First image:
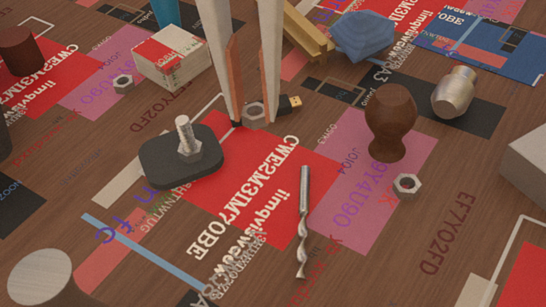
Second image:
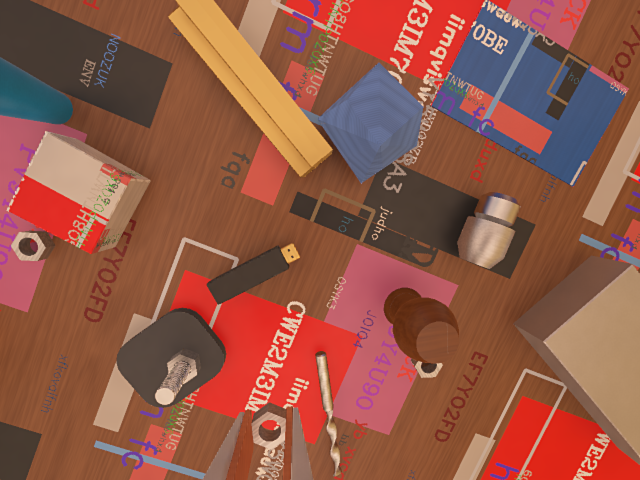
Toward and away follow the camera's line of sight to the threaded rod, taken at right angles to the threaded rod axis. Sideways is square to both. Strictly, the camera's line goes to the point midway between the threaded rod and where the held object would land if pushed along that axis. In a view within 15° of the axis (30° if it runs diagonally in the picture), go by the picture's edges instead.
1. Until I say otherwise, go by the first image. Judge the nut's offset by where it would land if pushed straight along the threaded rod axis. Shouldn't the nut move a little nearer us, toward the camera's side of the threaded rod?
No
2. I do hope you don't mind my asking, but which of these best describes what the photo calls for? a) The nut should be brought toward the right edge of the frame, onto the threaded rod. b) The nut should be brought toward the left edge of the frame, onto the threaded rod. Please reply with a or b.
b
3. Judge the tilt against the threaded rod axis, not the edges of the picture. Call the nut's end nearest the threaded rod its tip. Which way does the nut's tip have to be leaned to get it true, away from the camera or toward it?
Away
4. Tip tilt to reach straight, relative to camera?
4° away from the camera.
